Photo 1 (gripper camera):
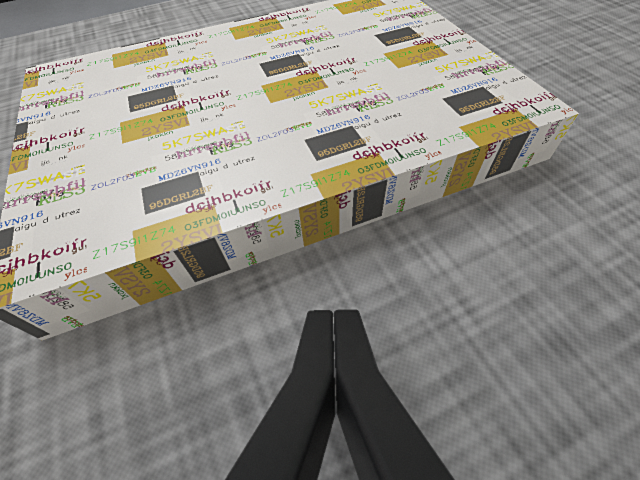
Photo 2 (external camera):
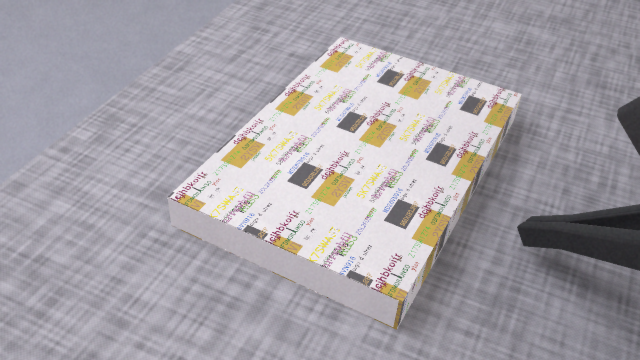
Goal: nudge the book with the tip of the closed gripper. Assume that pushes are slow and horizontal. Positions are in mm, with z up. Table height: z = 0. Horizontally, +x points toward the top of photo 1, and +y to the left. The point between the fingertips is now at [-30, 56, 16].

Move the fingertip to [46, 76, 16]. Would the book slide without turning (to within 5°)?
Yes

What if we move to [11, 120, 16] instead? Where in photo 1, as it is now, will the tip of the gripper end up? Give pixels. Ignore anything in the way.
[156, 222]

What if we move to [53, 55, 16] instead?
[332, 141]

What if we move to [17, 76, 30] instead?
[270, 179]

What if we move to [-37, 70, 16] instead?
[284, 352]
